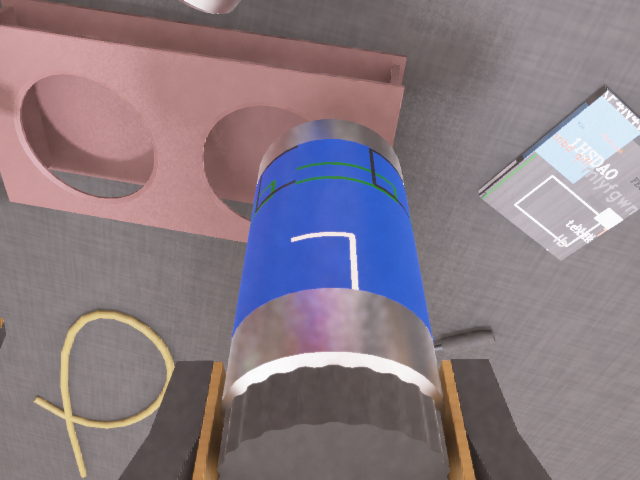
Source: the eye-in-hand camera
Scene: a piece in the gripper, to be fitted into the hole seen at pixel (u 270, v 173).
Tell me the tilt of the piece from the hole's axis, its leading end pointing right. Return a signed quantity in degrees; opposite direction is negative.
-9
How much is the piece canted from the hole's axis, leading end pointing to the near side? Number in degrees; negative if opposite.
0
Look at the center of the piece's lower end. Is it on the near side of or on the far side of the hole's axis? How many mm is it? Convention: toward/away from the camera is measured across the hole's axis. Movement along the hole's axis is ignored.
near side, 23.1 mm
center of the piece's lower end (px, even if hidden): x=329, y=179
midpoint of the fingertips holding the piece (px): x=332, y=380
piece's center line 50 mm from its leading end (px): x=330, y=283
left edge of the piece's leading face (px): x=266, y=162
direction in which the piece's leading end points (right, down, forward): [0.01, -0.66, 0.75]
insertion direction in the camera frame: [0.15, -0.61, 0.77]
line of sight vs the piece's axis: 35°
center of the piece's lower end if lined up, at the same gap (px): x=254, y=208
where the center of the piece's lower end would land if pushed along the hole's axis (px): x=338, y=144
